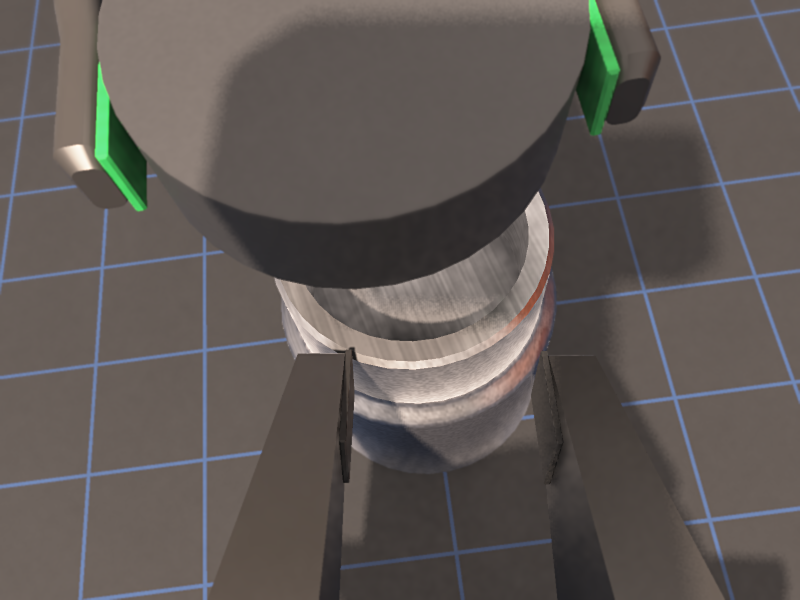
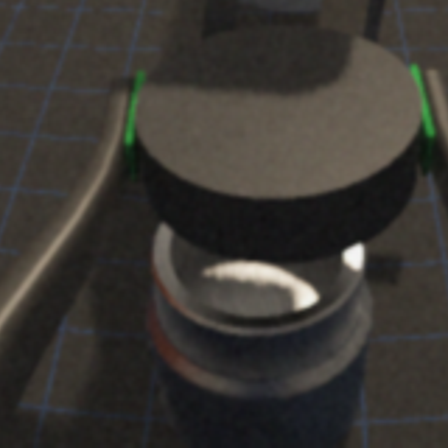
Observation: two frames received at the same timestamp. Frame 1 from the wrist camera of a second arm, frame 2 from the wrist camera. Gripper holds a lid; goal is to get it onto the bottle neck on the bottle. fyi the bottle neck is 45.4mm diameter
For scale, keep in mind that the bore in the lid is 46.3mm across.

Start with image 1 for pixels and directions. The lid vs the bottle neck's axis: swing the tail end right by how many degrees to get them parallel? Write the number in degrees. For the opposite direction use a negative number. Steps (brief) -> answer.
Lower end at [356, 101]
10 mm back along its center line: [348, 45]
If it were straight, that would be at [345, 41]
The difference has a component of 2.3 px right
At about 8.91 px/mm, that's 2.3 / 8.91 = 0.3 mm
Its tail end leans asin(0.3 / 10) = 2° that way, so its lower end points left
Answer: -2
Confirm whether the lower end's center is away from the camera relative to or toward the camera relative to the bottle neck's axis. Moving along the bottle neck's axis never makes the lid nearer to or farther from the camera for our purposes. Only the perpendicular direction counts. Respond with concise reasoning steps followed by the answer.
Image 1: lower end at [356, 101], bottle neck at [410, 232]
Image 2: lower end at [280, 167], bottle neck at [257, 247]
Let g be the gap along the axis, d the offset away from image 1's camera, and s the offset to the right in image 1
s ≈ -4.7 mm
In image 1 it looks 17.0 mm out along the axis: 0.5 g + 0.86 d + 0.04 s = 17.0
In image 2 it looks 15.3 mm out along the axis: 0.63 g - 0.77 d + 0.02 s = 15.3
Solving: g = 28.6 mm, d = 3.4 mm
Answer: away
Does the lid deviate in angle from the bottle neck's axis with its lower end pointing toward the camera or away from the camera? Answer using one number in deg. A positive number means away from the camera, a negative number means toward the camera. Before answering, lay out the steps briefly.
If it were straight, the lid would be seen about 41° from end-on
It's seen about 37° from end-on
Its tail end leans 41 - 37 = 4° toward the camera, so its lower end points away from the camera
Answer: 4
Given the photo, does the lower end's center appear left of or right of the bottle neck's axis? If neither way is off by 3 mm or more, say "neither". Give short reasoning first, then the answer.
Lower end at [356, 101], bottle neck at [410, 232]
Gap along the axis ≈ 28.3 mm
Pushed straight on, it lands at [378, 218]
Its miss has a component of 29.5 px left
Scale that way ≈ 6.26 px/mm
Offset = 29.5 / 6.26 = 4.7 mm
Answer: left
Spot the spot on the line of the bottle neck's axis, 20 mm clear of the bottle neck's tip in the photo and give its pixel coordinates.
[401, 156]
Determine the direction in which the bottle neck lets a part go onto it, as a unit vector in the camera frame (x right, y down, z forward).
[0.07, 0.41, 0.91]
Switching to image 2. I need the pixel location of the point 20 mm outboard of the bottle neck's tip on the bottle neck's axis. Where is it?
[256, 184]
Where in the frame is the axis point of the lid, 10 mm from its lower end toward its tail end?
[279, 126]
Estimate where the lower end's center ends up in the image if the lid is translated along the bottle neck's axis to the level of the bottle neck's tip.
[280, 258]
